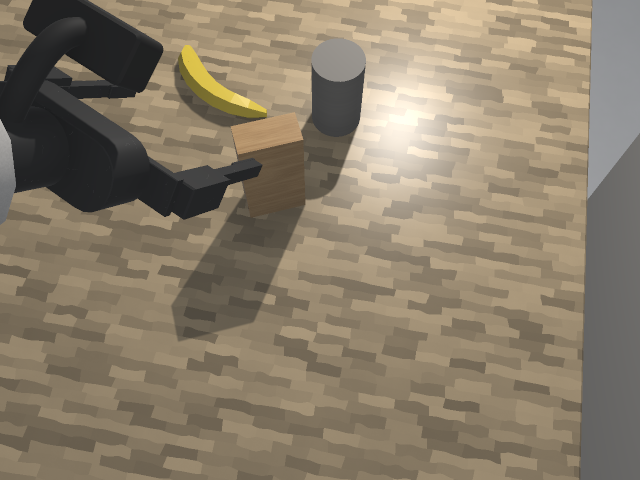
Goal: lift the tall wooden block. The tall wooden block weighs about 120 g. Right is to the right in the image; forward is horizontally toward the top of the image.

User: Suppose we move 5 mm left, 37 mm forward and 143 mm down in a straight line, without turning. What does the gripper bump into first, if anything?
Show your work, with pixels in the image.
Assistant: Path of the gripper's tip: [192, 126] to [216, 180]
Height above the table: 206 mm to 63 mm
Nothing is in the way.
Answer: Nothing
